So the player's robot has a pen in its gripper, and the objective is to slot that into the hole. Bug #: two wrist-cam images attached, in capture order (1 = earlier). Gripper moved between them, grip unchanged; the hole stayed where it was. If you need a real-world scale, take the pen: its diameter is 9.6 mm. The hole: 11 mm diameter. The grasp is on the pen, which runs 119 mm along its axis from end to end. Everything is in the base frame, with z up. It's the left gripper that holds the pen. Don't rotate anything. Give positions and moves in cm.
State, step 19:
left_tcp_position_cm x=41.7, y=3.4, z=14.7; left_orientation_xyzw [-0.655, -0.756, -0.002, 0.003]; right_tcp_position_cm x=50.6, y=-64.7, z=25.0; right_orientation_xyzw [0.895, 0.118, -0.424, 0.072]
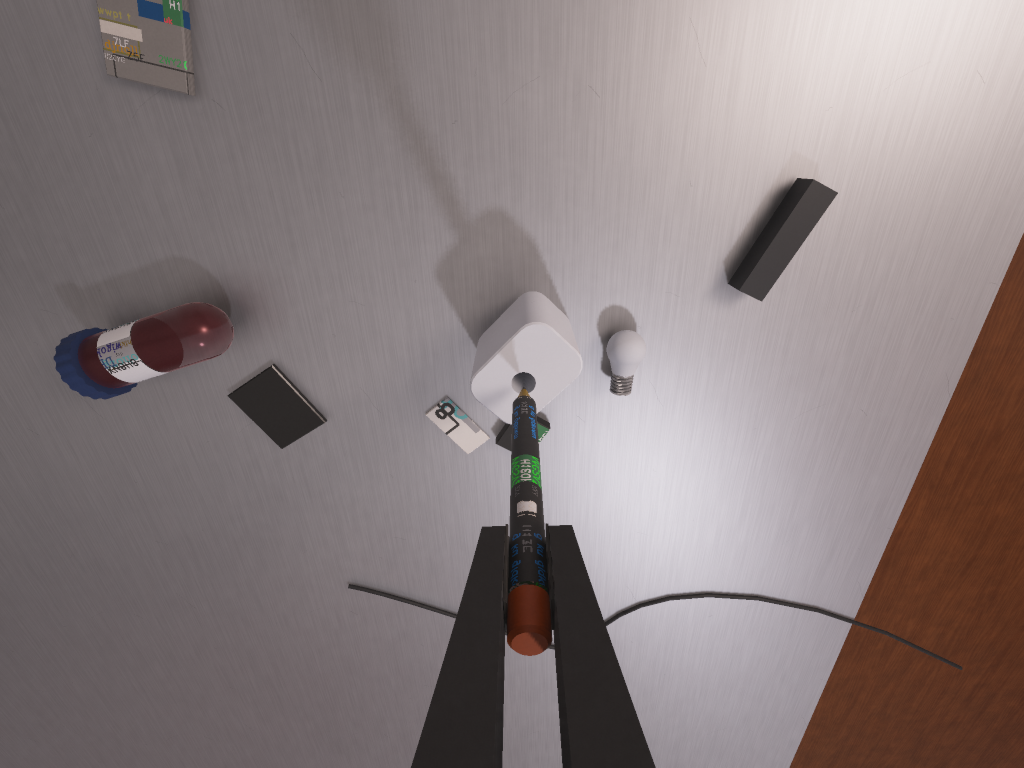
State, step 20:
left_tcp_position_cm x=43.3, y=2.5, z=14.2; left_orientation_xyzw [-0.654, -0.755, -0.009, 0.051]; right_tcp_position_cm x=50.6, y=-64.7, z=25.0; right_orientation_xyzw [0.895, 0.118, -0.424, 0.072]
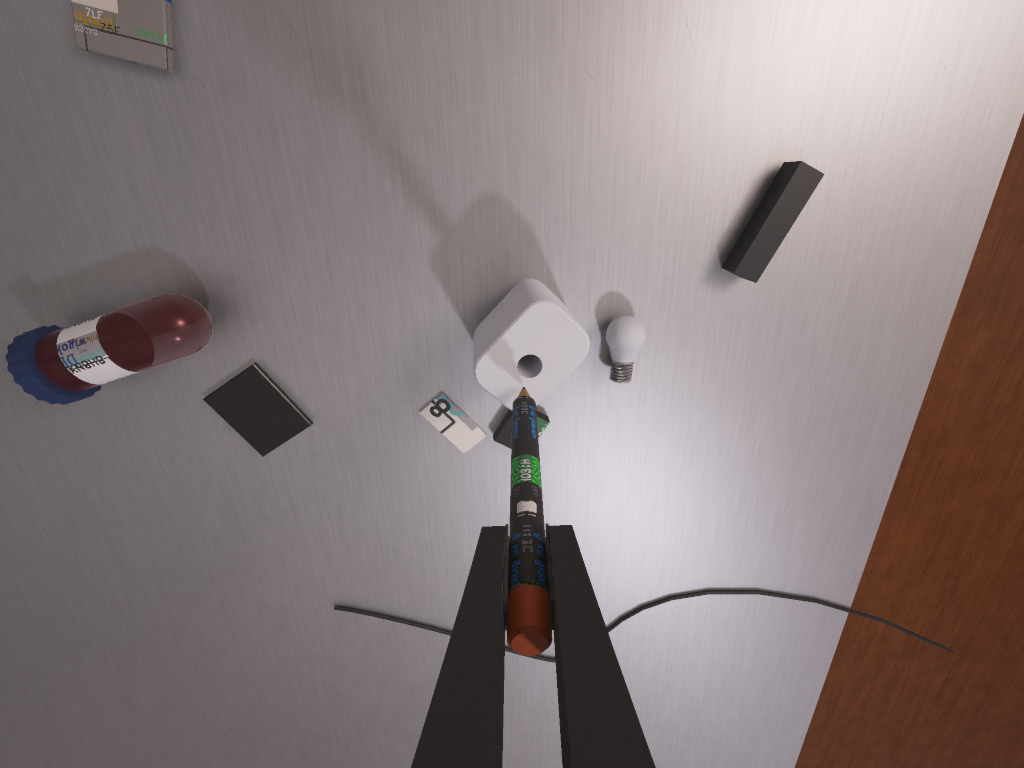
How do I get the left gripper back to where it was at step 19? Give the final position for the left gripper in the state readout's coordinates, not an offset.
x=41.7, y=3.4, z=14.7
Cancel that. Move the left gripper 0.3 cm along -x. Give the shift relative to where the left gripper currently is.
x=-0.3, y=0.0, z=0.0
